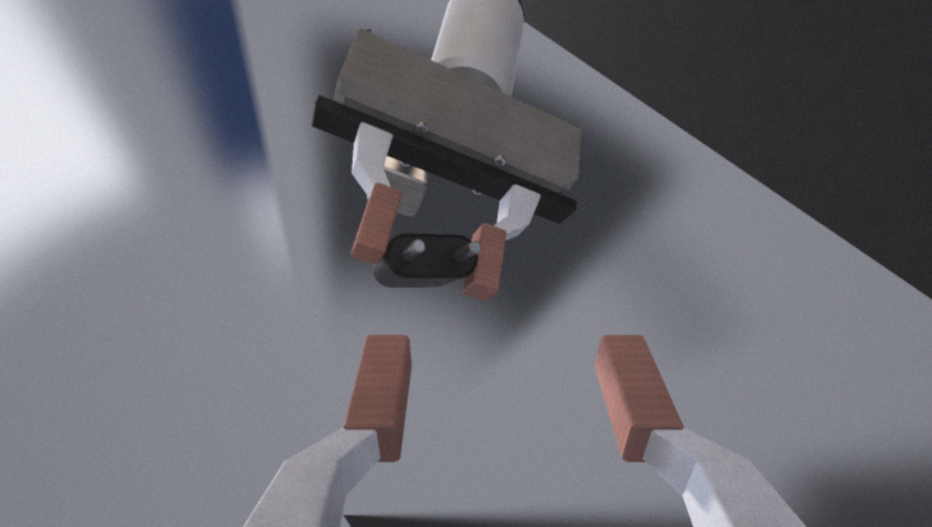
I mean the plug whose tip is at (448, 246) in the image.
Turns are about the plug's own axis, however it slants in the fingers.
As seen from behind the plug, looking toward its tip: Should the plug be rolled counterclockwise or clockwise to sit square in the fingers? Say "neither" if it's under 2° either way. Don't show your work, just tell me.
Counterclockwise
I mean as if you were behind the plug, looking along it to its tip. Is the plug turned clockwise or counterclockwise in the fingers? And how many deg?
Clockwise, 18.4°
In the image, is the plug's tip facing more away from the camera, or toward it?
Toward
